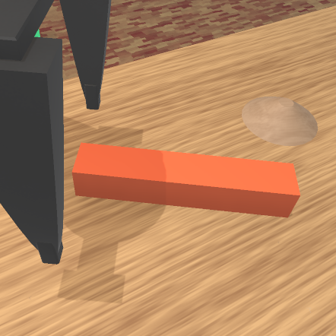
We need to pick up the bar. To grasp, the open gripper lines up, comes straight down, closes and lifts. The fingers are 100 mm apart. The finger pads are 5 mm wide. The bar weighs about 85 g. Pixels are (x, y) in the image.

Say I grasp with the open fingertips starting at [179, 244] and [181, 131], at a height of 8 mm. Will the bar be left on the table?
No.
